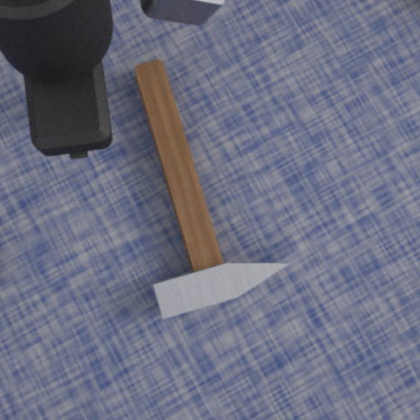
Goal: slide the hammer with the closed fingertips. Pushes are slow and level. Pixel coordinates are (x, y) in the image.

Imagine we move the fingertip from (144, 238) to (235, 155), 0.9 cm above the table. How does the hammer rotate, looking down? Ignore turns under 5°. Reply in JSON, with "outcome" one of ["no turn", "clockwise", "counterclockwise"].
{"outcome": "clockwise"}
